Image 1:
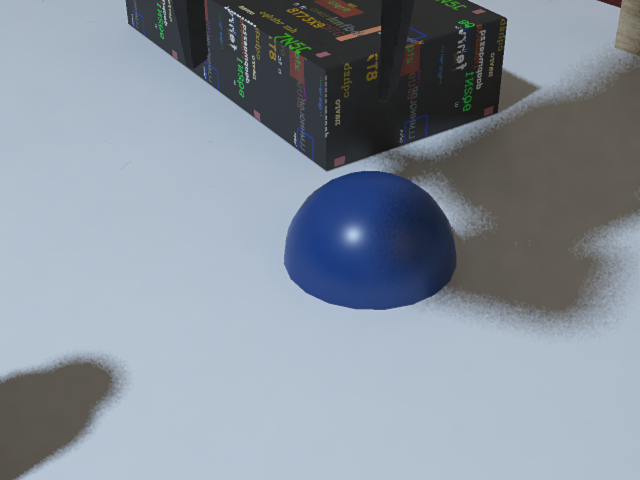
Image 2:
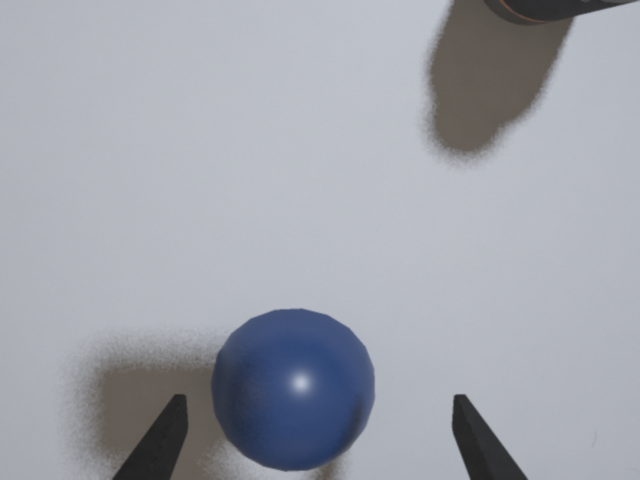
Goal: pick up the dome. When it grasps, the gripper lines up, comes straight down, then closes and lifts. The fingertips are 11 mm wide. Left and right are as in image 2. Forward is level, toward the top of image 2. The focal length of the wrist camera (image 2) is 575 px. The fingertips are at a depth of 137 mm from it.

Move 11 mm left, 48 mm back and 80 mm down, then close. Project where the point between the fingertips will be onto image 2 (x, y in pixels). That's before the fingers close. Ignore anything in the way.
(293, 405)

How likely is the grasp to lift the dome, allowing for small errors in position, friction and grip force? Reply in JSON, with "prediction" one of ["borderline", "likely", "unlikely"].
{"prediction": "borderline"}
